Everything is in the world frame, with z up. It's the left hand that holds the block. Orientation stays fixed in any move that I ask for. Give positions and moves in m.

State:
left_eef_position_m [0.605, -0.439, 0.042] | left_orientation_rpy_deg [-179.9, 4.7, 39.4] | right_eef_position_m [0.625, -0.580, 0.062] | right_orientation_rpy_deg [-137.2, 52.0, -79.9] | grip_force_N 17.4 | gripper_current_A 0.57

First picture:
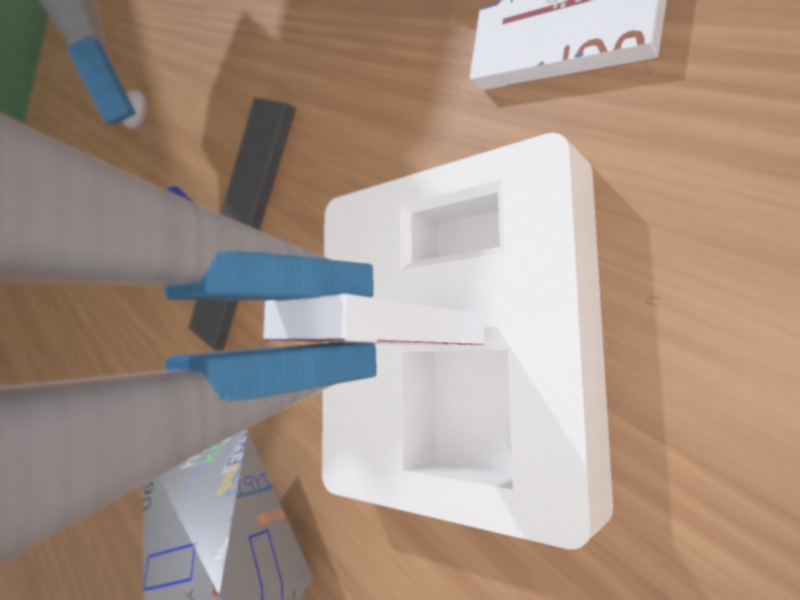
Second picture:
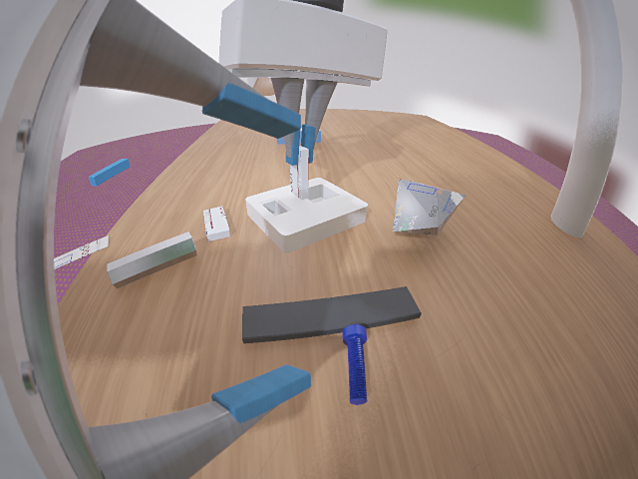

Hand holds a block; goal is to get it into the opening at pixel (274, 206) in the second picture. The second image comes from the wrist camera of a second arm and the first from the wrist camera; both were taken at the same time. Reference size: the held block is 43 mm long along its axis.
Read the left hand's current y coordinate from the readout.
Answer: -0.439
